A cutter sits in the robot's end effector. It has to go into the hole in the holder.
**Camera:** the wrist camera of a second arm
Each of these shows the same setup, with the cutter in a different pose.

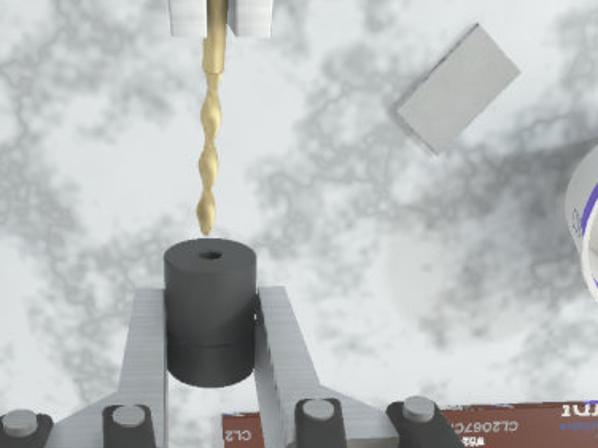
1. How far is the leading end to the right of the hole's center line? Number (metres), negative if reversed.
-0.0010
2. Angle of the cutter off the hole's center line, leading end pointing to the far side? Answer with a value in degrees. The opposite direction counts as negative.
9
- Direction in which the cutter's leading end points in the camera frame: [-0.10, 0.76, 0.64]

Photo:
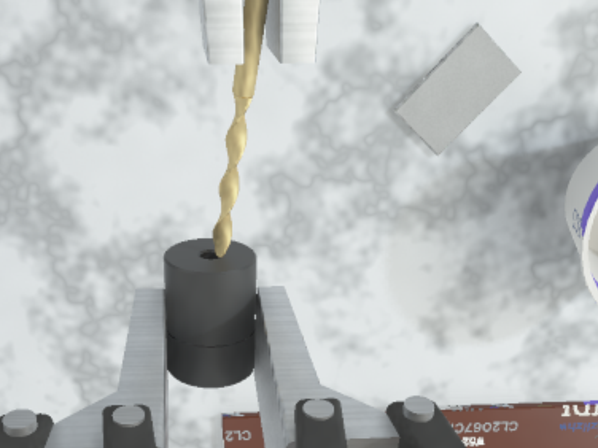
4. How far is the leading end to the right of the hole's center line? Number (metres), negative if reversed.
0.0017
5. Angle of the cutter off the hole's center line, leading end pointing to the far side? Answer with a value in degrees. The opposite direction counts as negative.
9
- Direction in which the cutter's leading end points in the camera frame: [-0.17, 0.76, 0.63]

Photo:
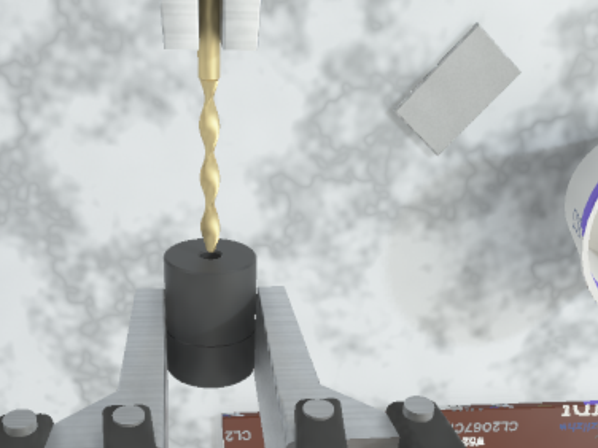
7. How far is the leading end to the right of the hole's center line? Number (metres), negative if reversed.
0.0000
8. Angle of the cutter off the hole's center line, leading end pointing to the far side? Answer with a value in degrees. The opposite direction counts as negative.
0
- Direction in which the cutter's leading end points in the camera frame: [-0.04, 0.86, 0.51]

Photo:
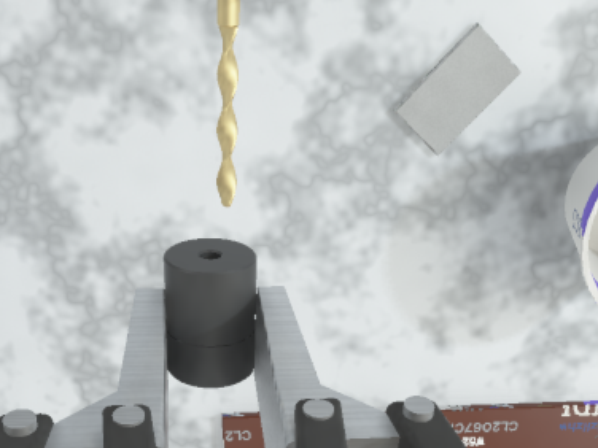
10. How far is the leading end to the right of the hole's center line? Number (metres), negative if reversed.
0.0029
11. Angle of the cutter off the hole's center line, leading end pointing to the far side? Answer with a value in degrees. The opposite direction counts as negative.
1
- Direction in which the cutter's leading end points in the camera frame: [-0.04, 0.85, 0.53]

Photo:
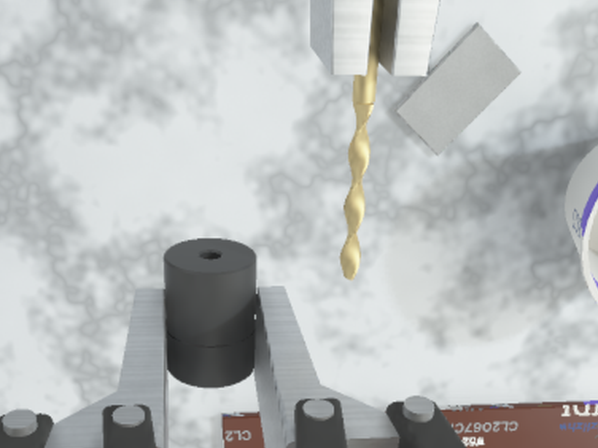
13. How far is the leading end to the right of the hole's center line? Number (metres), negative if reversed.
0.0251
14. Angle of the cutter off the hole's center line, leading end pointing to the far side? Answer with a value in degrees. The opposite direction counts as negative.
0
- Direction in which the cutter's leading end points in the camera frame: [-0.04, 0.86, 0.51]

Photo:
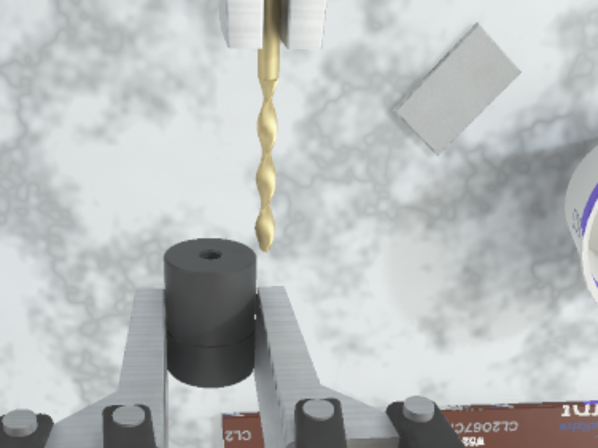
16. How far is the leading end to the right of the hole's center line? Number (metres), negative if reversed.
0.0099
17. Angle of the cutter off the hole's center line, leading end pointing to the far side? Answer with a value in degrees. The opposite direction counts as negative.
0
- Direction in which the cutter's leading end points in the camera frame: [-0.03, 0.86, 0.51]

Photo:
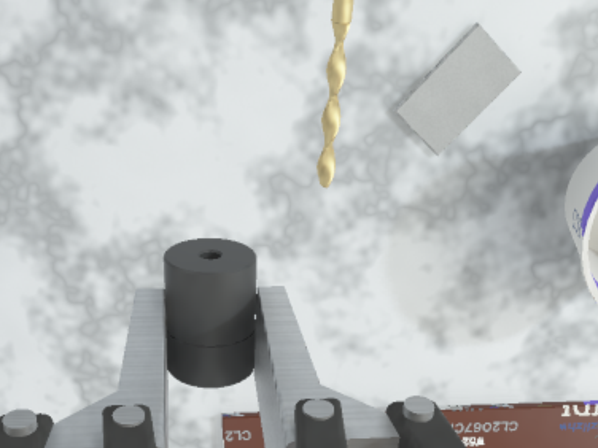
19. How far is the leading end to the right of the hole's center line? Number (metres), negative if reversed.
0.0213
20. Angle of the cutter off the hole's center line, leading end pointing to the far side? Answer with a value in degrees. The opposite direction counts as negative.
2
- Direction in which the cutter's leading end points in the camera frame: [-0.07, 0.84, 0.54]

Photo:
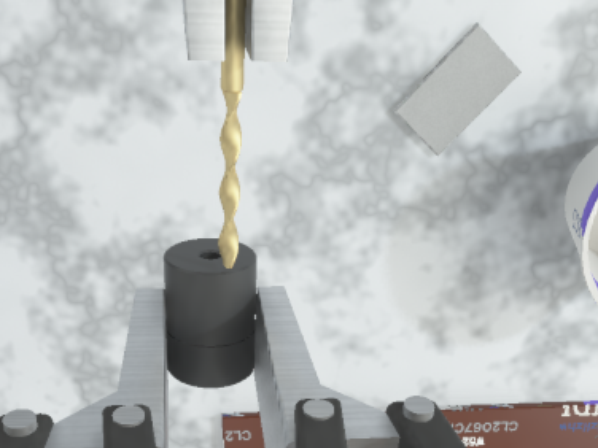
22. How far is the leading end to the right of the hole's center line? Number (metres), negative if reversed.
0.0032
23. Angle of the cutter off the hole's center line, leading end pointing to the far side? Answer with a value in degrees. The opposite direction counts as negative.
1
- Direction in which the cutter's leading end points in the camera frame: [-0.05, 0.84, 0.53]
